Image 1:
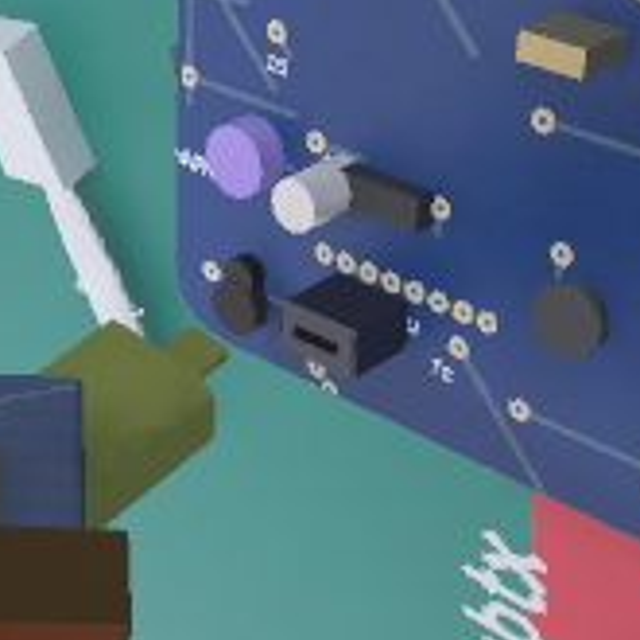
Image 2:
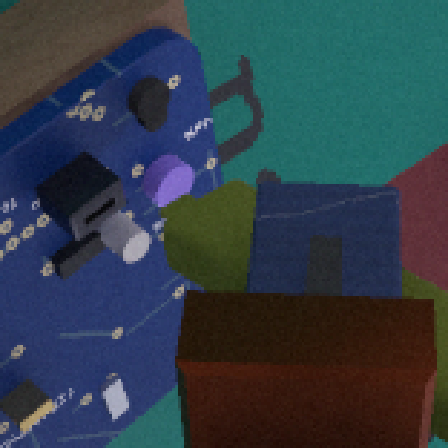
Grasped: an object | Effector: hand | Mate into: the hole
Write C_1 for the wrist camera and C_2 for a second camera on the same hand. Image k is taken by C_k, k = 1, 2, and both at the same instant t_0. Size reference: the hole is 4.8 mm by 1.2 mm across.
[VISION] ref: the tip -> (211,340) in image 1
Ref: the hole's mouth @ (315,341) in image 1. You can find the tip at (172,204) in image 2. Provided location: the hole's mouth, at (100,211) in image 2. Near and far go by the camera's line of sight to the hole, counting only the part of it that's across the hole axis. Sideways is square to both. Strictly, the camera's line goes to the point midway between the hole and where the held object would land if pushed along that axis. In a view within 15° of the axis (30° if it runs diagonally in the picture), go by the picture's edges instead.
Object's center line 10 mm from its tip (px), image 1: (131,402)
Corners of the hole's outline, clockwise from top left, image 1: (295,325), (337,345), (336,357), (294,338)
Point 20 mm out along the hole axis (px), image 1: (154,432)
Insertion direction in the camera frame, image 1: [0.72, -0.43, 0.55]
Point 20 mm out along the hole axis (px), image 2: (207,299)
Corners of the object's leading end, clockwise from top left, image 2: (157,209), (186,192), (187,199), (159,216)
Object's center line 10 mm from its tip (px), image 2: (224,235)
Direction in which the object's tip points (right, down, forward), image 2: [-0.72, -0.41, 0.56]
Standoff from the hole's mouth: 6.0 mm
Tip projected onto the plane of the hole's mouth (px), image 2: (141,180)
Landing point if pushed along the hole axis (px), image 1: (257,316)
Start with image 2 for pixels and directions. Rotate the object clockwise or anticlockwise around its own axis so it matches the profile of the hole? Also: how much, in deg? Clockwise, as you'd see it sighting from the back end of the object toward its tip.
9 degrees anticlockwise
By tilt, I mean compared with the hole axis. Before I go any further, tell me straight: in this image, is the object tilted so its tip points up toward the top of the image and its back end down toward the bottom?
No
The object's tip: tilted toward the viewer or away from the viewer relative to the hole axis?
Away
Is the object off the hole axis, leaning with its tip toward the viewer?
No
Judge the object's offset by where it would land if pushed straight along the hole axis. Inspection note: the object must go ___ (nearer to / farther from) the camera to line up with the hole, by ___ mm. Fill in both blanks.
Nearer to, 2.6 mm
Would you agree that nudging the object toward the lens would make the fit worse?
No
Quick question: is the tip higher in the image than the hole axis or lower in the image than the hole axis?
Higher
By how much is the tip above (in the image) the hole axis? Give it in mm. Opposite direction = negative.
6.2
